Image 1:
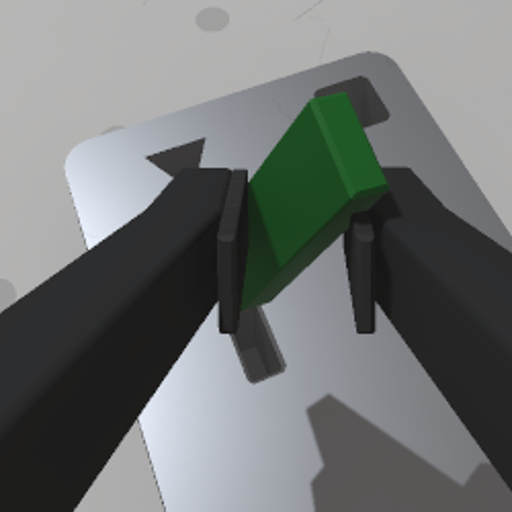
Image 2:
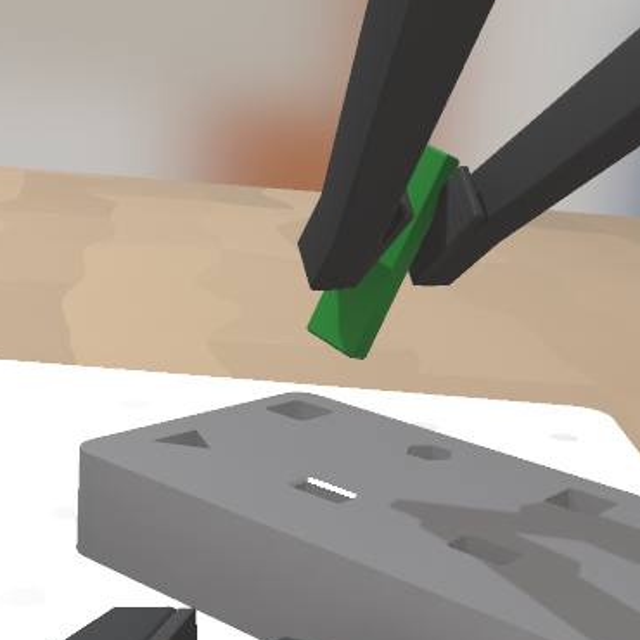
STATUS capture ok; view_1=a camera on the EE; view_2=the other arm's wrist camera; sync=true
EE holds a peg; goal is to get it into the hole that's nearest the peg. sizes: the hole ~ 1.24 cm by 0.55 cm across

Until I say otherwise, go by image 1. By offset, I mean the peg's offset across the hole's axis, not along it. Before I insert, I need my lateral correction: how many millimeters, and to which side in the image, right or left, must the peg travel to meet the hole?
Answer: 2 mm, right

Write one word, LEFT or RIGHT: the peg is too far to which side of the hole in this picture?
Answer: LEFT

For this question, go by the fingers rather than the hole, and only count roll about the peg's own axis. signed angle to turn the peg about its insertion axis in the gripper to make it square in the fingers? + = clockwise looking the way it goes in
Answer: +22.3°

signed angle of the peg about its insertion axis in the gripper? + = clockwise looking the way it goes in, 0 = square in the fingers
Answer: -22.3°

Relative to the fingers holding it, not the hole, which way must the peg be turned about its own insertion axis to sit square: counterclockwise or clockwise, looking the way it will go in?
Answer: Clockwise

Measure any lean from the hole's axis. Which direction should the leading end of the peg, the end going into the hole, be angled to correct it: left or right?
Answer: right

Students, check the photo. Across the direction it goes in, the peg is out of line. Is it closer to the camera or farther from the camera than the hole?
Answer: Closer

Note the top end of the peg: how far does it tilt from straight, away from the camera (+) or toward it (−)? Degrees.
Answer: -9.3°

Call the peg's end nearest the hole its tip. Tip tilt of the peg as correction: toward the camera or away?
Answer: As correction, the tip should be tilted 9.3° toward the camera.

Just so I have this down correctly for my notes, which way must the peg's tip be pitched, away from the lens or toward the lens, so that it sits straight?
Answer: Toward
